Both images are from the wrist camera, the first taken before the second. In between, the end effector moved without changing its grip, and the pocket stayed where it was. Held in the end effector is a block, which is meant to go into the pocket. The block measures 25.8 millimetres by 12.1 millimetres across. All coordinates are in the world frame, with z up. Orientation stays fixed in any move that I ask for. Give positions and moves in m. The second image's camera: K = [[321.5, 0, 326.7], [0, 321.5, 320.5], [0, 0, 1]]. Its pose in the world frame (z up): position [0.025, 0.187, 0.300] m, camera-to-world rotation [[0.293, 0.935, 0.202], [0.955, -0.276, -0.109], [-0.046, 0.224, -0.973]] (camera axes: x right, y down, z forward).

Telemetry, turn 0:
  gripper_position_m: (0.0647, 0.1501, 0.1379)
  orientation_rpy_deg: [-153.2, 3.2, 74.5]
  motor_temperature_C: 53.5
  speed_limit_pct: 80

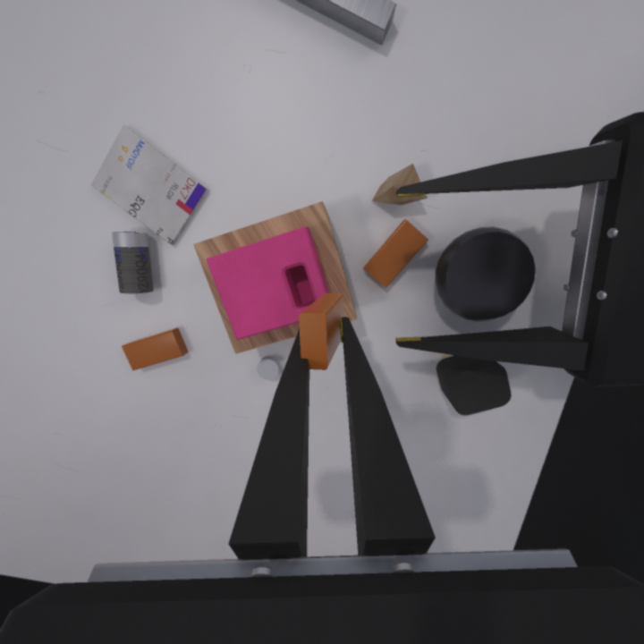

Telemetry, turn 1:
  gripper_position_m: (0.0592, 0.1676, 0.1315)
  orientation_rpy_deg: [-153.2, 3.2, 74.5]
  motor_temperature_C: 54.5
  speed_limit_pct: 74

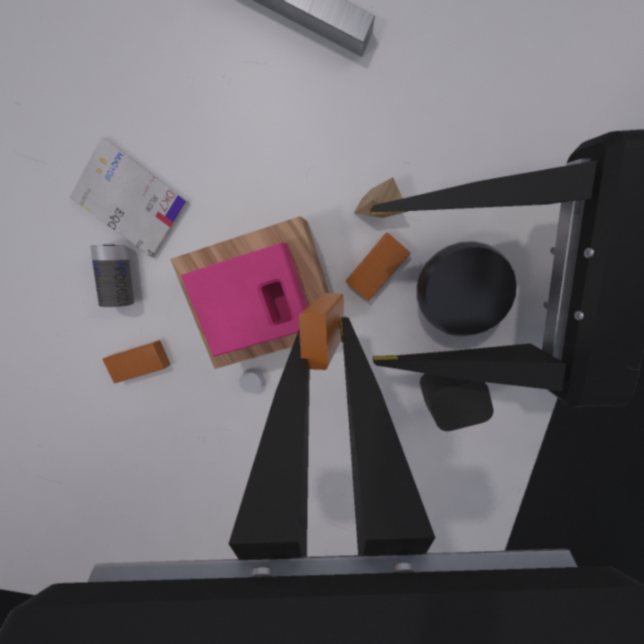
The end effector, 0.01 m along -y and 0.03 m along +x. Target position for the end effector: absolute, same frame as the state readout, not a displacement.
(0.0892, 0.1576, 0.1315)
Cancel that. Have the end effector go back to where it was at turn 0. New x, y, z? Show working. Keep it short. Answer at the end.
Now at (0.0592, 0.1676, 0.1315)
Move by (0.0055, -0.0175, 0.0064)
x: 0.0592 + 0.0055 = 0.0647
y: 0.1676 - 0.0175 = 0.1501
z: 0.1315 + 0.0064 = 0.1379
Answer: (0.0647, 0.1501, 0.1379)
